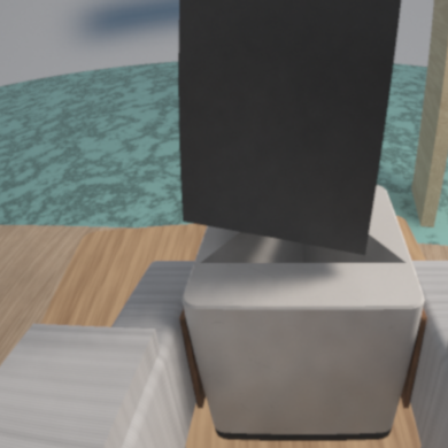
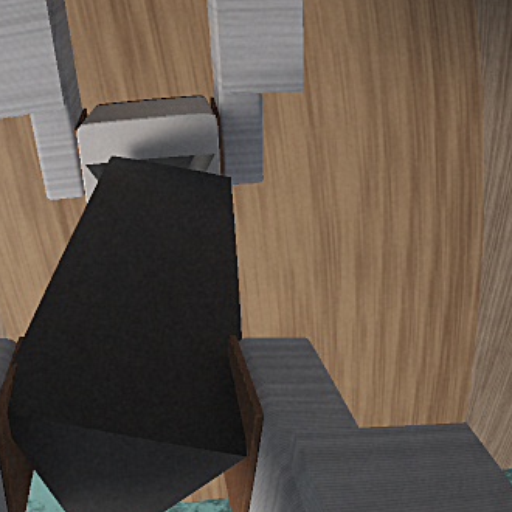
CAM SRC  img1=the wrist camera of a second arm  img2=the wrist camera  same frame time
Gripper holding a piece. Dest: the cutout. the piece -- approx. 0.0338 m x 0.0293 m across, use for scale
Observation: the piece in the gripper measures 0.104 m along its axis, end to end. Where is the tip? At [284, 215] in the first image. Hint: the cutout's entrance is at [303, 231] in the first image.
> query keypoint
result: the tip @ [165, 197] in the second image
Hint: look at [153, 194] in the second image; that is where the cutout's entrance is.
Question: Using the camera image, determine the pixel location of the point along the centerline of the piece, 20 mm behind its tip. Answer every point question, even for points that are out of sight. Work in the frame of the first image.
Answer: [291, 113]
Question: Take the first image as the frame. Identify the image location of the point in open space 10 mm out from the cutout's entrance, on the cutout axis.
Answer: [303, 185]
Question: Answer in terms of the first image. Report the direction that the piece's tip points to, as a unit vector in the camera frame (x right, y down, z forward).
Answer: [-0.07, 0.84, 0.54]
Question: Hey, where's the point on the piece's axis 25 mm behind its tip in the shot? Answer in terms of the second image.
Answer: [158, 234]
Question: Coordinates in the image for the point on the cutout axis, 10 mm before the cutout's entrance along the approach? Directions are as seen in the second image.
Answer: [152, 204]
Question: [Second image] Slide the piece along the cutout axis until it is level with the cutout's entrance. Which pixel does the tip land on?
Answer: [165, 193]
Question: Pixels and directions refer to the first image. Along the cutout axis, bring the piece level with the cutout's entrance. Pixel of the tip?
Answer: [285, 231]
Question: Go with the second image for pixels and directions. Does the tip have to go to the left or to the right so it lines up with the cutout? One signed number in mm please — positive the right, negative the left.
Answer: -3.5
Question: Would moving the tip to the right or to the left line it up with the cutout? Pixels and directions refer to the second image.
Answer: Left
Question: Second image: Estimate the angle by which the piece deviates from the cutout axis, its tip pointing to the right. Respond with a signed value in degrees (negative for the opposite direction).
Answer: +4
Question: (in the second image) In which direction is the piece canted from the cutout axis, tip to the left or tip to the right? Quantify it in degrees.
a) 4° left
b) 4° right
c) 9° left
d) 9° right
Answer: b
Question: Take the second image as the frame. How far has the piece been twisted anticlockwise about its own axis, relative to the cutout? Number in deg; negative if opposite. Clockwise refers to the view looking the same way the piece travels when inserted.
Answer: -14
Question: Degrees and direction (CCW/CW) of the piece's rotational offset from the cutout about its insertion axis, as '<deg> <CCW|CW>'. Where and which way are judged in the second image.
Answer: 14 CW
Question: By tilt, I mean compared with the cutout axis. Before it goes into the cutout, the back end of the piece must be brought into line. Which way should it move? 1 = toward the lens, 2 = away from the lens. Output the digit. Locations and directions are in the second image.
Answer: 1
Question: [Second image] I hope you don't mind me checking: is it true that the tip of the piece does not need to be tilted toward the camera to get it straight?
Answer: Yes
